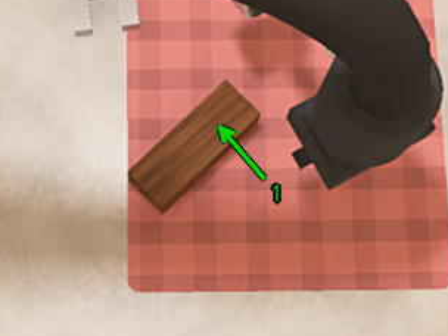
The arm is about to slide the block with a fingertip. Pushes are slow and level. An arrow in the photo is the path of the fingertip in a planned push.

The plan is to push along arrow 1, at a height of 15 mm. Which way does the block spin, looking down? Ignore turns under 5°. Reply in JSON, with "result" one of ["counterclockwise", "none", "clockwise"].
{"result": "counterclockwise"}
